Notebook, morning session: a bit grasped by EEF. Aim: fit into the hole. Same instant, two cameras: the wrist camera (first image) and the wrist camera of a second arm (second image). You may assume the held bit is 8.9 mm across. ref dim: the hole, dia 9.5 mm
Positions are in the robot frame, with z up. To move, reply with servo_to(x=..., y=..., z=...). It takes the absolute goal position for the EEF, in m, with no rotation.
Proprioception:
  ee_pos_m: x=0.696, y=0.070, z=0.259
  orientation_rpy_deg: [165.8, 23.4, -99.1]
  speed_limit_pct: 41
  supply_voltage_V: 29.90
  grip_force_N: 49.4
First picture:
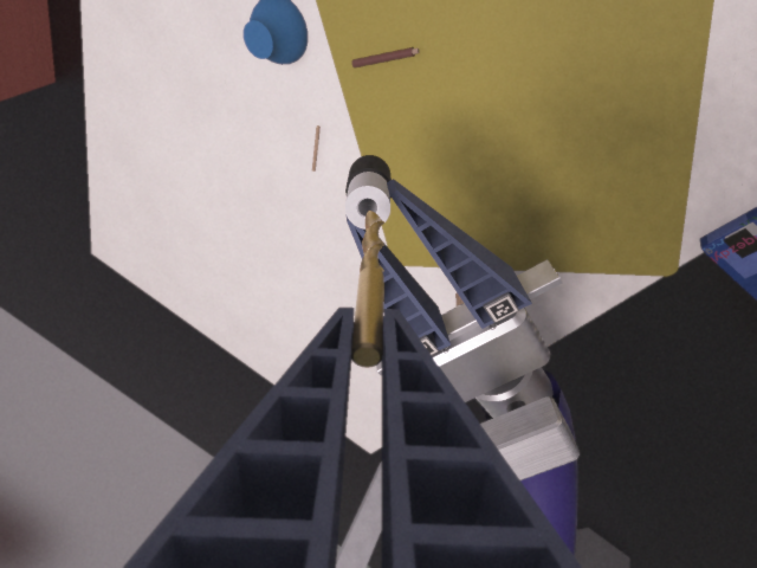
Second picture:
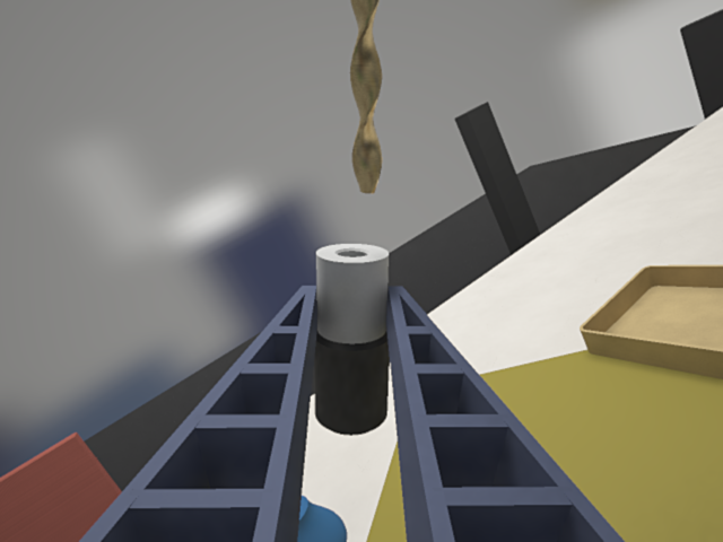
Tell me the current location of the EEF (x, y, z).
x=0.696, y=0.070, z=0.259
